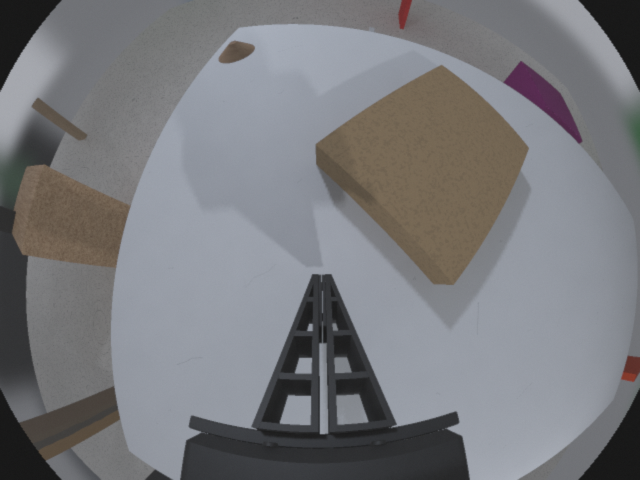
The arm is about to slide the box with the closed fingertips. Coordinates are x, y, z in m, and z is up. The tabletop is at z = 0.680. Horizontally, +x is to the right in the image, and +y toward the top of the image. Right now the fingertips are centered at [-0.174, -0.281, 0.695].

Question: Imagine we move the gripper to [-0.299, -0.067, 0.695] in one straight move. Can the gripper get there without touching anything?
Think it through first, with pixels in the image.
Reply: Path of the gripper's tip: [321, 284] to [204, 66]
Height above the table: 0.015 m to 0.015 m
Nothing is in the way.
Answer: Yes.
